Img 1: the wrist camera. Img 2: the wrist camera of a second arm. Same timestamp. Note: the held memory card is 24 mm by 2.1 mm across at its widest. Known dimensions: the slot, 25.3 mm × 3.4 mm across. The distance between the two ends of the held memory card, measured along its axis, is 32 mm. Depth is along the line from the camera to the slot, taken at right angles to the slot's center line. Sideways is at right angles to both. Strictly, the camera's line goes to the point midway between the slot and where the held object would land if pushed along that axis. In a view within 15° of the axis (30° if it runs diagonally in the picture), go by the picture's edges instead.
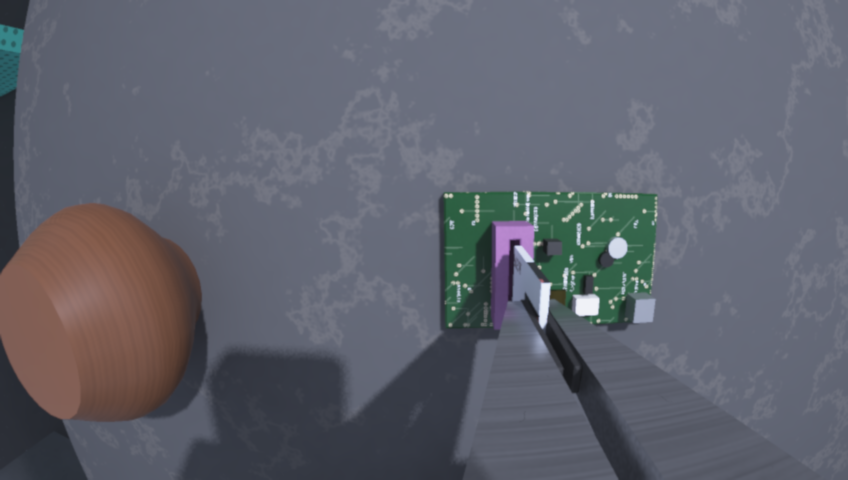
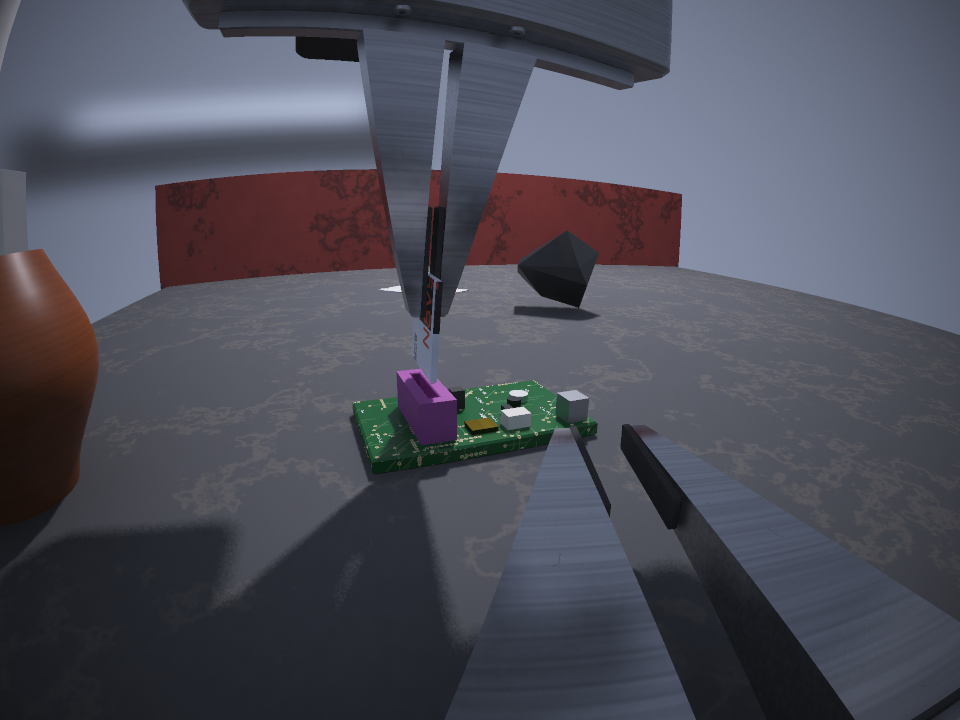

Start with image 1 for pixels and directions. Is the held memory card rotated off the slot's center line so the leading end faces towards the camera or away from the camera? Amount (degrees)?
6 degrees towards
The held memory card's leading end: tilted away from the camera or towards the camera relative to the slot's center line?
Towards
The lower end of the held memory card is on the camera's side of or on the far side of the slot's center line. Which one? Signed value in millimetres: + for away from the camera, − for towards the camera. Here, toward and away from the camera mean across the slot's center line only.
0.1
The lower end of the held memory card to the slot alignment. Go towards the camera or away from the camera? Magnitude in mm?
0.1 mm towards
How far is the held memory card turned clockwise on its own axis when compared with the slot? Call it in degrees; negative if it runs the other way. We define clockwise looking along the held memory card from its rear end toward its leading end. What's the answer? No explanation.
0
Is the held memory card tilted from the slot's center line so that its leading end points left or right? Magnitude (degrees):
0 degrees
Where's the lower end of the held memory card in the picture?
(516, 284)
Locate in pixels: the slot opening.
(514, 279)
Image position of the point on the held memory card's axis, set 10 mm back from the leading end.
(523, 296)
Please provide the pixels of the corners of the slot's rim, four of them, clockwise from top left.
(509, 240), (520, 239), (518, 317), (507, 317)
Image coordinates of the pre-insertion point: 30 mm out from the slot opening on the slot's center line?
(530, 310)
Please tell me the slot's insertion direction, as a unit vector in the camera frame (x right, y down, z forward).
[0.07, -0.16, 0.98]
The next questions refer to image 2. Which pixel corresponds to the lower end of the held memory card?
(423, 369)
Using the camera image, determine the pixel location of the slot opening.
(423, 384)
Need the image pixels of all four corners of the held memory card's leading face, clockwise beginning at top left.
(412, 356), (417, 356), (436, 383), (430, 383)
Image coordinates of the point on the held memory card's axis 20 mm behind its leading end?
(426, 310)
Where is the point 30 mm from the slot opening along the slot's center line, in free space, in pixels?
(421, 295)
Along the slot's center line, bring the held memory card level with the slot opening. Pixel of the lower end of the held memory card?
(423, 384)
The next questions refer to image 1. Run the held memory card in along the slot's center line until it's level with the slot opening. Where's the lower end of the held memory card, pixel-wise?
(514, 279)
